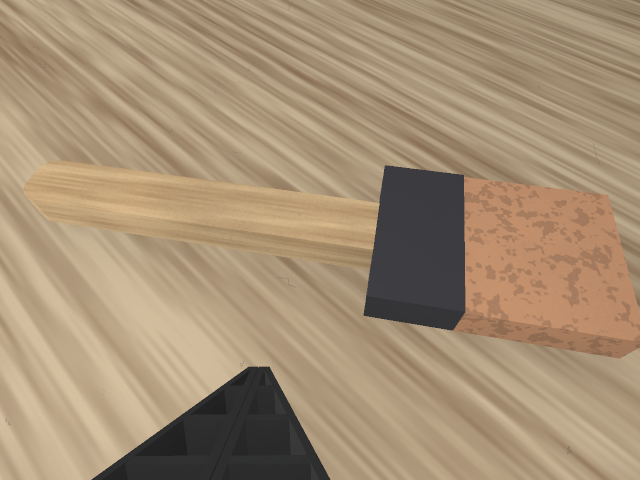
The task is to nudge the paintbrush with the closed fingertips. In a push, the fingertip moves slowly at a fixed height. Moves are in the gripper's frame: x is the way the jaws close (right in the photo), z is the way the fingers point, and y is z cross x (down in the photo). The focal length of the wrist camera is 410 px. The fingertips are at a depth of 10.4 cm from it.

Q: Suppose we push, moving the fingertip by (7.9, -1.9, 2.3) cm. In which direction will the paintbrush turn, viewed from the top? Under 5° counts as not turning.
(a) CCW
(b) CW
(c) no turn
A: a
